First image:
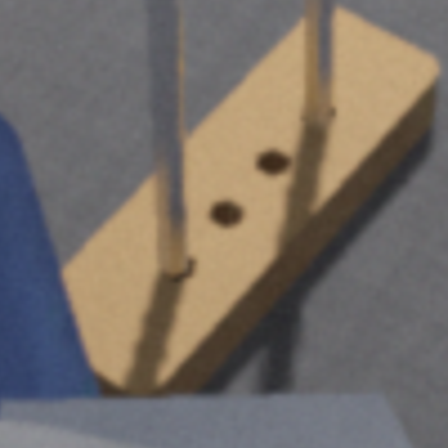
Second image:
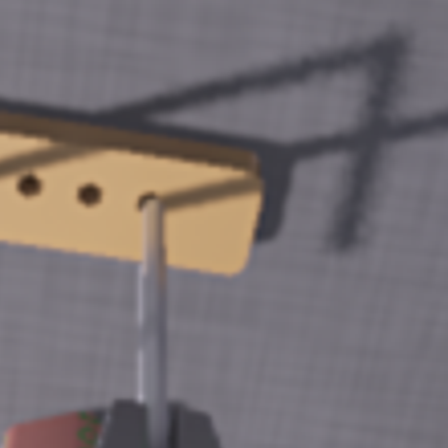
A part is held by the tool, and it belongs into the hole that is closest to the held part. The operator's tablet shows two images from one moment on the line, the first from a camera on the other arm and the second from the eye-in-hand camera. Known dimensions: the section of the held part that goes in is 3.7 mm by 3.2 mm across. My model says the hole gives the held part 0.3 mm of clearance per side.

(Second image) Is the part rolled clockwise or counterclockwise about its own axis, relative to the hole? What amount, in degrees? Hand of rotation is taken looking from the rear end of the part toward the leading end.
Can't tell exactly from this view: probably between 8° clockwise and 29° counterclockwise. A closer look or another angle would help.
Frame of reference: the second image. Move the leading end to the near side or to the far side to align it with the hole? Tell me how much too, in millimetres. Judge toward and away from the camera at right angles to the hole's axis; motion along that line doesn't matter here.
Near side, 0.2 mm
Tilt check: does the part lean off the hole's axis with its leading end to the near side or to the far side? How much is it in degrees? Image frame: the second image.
0°
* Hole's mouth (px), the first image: (178, 266)
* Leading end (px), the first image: (173, 263)
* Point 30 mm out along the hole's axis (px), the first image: (171, 86)
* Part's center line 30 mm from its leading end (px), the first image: (166, 83)
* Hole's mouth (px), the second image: (149, 204)
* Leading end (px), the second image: (154, 208)
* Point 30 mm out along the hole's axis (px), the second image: (148, 300)
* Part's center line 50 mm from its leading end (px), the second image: (153, 383)
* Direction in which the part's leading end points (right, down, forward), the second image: [-0.04, -0.56, 0.83]
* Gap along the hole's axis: 1.0 mm
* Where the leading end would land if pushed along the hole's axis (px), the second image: (154, 205)
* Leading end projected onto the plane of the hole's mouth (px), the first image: (173, 269)
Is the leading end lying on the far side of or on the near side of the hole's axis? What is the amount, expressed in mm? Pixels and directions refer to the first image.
Near side, 0.5 mm
